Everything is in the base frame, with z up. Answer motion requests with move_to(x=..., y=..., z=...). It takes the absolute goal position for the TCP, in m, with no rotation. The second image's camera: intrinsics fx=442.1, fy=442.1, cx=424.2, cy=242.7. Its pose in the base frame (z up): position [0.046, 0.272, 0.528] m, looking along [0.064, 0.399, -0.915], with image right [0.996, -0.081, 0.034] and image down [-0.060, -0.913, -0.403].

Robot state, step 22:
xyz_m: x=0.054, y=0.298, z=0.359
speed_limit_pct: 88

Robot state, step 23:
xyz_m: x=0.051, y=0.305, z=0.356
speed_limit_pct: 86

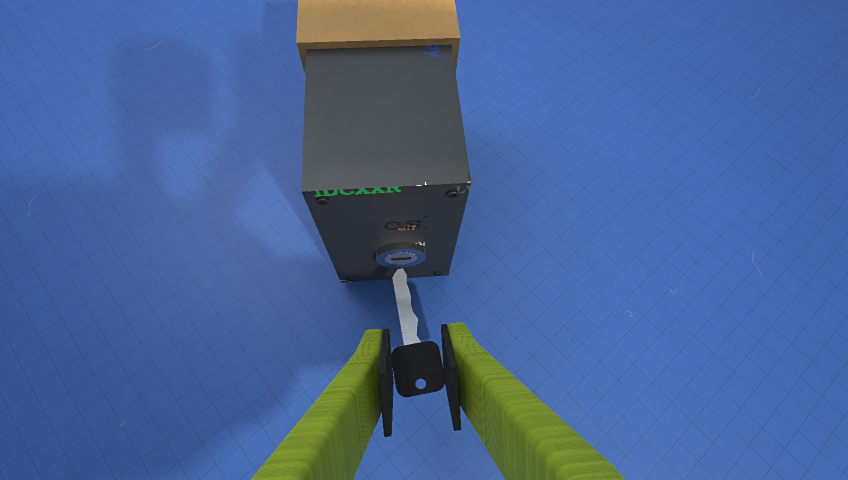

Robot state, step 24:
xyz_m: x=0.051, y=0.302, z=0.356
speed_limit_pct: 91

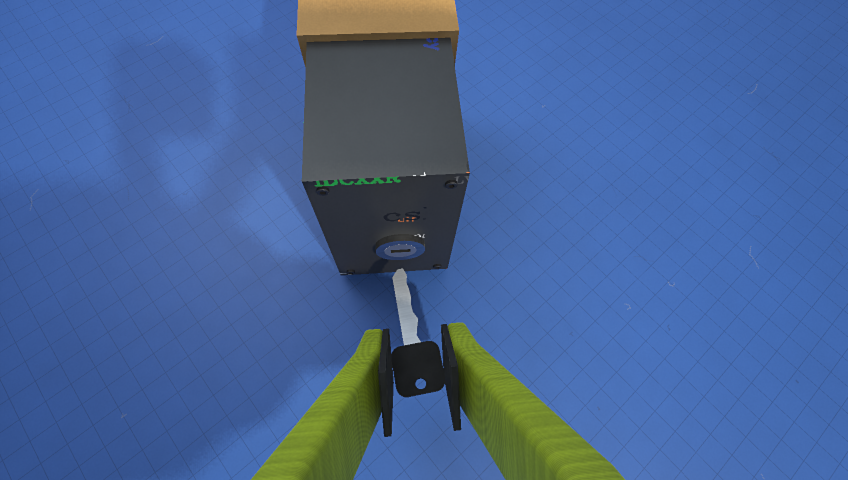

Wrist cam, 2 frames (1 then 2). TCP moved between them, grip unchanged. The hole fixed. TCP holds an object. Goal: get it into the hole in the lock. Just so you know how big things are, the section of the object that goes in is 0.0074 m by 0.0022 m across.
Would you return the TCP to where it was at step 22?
move_to(x=0.054, y=0.298, z=0.359)
